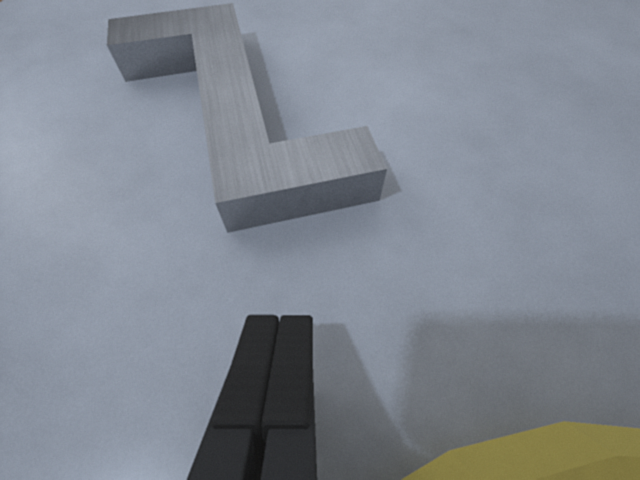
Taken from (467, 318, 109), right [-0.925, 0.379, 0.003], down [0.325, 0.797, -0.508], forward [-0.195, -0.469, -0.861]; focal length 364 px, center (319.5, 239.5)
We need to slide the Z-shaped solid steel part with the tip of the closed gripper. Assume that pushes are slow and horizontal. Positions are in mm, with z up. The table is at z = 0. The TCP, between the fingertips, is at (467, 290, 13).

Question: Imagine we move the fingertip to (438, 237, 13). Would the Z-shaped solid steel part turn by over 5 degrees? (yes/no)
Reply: yes

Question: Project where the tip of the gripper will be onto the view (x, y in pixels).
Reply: (309, 166)

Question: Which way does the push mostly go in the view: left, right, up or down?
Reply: up

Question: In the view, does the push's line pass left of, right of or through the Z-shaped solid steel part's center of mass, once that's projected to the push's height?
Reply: Right of it

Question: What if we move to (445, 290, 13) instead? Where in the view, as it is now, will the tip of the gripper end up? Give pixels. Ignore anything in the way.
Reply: (356, 312)

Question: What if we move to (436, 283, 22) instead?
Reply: (377, 264)

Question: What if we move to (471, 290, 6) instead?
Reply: (268, 355)
